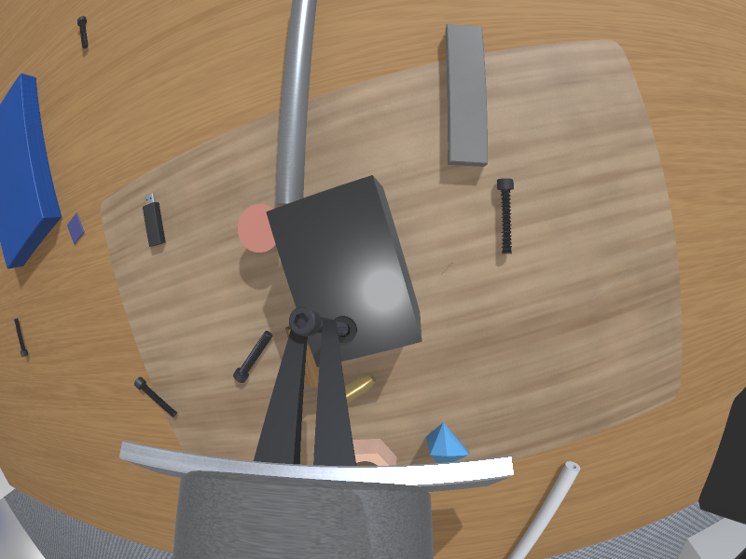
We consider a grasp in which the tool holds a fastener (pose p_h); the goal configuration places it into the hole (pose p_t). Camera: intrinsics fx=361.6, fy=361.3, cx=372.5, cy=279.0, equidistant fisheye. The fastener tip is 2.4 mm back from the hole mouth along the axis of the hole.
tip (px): (341, 329)
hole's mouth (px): (342, 330)
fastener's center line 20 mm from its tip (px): (324, 325)
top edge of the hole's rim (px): (342, 322)
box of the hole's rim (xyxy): [335, 322, 350, 337]
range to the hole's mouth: 15.5 cm
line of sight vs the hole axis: 20°
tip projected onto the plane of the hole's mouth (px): (343, 327)

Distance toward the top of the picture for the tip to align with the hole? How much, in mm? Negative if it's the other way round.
-1

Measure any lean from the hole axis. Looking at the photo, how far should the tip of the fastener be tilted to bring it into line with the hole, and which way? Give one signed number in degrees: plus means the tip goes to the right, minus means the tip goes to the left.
-8°

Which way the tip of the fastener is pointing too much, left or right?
It points too much to the right.

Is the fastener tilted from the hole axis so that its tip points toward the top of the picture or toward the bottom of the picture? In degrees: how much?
20° down

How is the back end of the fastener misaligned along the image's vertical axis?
Tilted up
